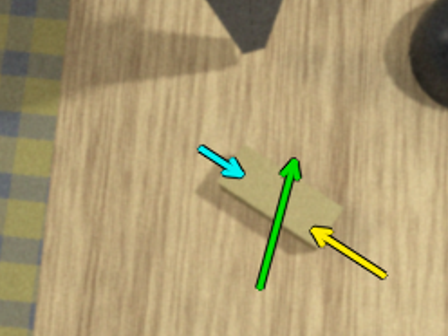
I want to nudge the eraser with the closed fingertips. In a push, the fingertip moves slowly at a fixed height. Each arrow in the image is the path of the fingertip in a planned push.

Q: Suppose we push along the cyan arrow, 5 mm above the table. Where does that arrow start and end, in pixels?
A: From (201, 148) to (240, 174)

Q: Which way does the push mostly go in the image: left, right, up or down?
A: right

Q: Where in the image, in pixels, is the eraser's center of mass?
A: (280, 198)

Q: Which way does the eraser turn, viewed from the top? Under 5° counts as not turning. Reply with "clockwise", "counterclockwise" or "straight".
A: straight
